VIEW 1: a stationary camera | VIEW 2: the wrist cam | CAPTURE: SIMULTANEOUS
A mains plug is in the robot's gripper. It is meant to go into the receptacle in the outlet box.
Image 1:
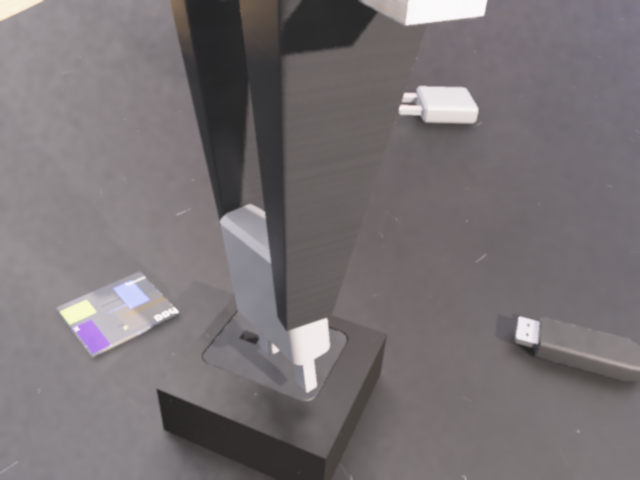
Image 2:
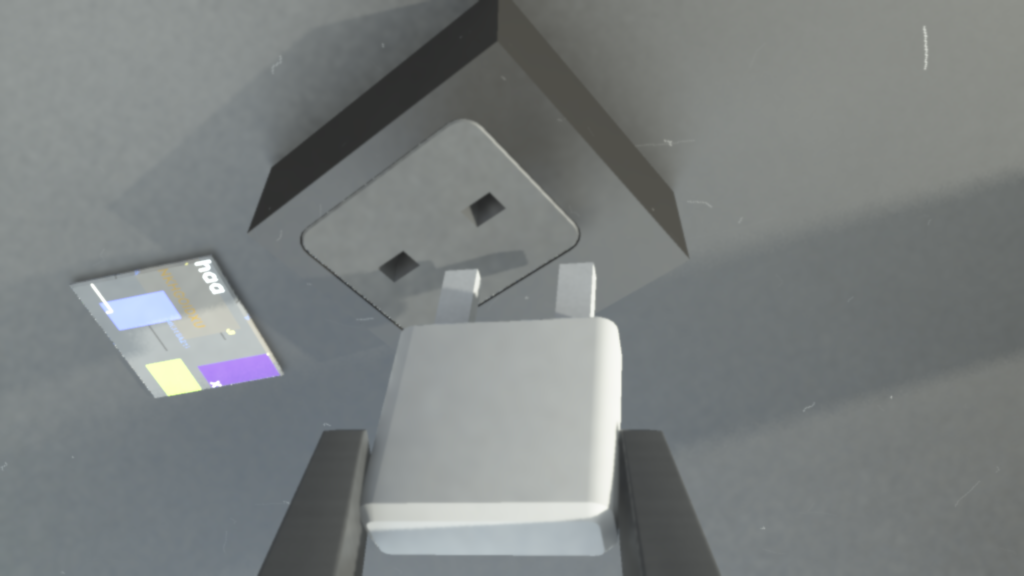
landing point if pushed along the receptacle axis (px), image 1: [287, 379]
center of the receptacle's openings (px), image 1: [276, 346]
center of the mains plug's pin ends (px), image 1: [287, 366]

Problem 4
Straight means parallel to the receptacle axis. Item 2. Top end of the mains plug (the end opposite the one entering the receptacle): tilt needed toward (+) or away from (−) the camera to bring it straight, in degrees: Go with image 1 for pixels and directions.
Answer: 3.1°

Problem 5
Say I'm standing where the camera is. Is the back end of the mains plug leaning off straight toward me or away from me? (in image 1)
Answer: Away
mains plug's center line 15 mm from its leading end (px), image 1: [282, 334]
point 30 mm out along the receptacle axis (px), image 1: [276, 285]
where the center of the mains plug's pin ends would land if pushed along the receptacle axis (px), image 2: [520, 250]
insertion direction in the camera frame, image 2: [0.00, -0.66, 0.75]
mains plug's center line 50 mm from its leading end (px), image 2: [489, 505]

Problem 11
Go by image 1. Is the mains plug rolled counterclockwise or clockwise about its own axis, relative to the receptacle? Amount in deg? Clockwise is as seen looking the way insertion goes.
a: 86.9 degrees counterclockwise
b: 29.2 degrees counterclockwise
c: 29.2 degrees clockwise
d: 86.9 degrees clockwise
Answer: c

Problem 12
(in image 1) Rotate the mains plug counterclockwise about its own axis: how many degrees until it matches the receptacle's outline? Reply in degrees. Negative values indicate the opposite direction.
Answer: +29.2

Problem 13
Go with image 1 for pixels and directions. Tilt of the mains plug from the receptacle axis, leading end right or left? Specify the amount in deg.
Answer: right, 6.9 degrees

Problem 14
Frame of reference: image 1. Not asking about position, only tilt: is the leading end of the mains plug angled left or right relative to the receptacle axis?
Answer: right
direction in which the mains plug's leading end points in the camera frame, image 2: [0.10, -0.72, 0.69]

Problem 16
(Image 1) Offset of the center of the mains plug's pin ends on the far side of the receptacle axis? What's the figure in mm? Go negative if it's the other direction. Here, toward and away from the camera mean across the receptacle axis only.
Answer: -15

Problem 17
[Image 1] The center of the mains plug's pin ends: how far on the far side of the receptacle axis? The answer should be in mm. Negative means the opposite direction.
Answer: -15

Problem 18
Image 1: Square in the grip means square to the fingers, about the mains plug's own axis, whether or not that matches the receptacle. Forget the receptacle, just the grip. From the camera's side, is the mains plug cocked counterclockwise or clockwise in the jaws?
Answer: counterclockwise
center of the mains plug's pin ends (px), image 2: [520, 272]
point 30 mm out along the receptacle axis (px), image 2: [428, 349]
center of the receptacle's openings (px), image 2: [439, 239]

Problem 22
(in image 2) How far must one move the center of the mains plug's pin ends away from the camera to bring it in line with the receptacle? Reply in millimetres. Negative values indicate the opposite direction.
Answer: -2

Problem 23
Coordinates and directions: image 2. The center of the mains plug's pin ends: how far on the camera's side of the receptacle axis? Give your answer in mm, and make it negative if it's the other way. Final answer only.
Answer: -2
